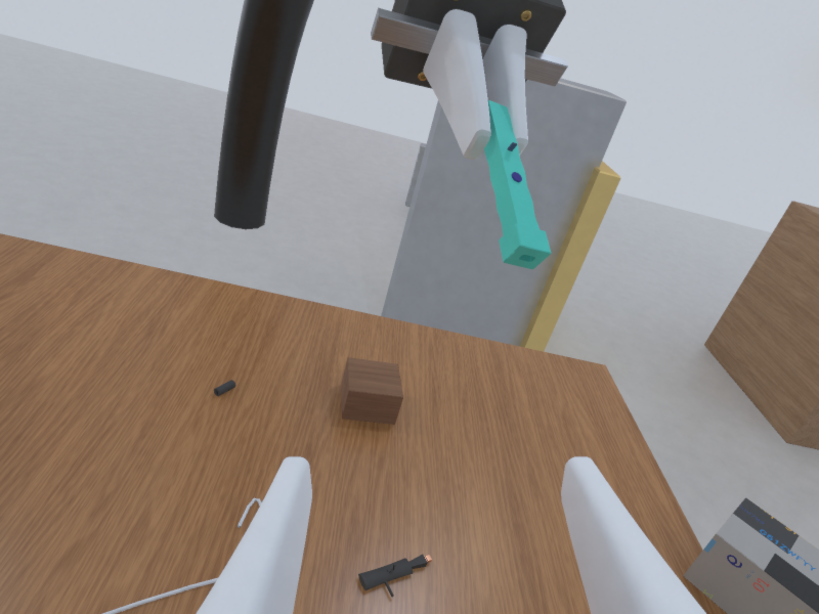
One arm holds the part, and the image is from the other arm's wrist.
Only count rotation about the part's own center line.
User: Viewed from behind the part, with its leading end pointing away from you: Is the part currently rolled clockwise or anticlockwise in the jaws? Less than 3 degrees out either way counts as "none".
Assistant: Anticlockwise

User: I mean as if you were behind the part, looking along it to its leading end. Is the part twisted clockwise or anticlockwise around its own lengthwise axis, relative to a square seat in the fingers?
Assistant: Anticlockwise

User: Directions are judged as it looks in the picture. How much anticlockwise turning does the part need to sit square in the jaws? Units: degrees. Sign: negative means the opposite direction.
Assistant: +8
